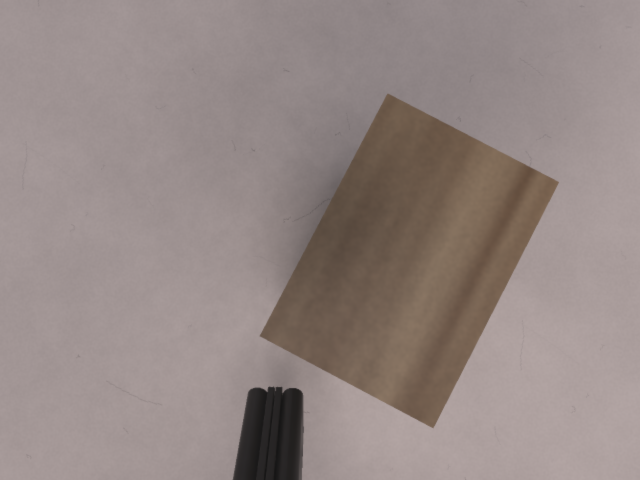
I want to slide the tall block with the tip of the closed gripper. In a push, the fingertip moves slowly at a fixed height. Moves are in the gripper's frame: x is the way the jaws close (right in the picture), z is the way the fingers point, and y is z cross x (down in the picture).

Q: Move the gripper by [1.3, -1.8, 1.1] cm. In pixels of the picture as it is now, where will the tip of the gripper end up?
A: [335, 320]

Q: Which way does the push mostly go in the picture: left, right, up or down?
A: up

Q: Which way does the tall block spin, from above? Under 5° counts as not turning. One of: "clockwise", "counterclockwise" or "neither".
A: neither

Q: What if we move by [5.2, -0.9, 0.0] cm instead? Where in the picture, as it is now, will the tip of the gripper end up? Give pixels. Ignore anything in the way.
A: [513, 385]

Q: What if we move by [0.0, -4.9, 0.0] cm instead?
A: [266, 220]

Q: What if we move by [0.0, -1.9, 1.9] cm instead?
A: [280, 296]
